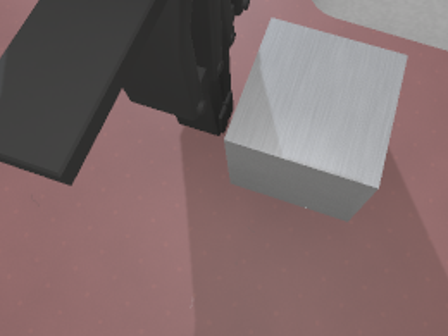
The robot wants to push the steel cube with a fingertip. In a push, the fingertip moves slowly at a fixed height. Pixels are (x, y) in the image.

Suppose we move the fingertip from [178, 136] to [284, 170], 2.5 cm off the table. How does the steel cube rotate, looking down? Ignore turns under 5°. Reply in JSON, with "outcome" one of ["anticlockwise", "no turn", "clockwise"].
{"outcome": "anticlockwise"}
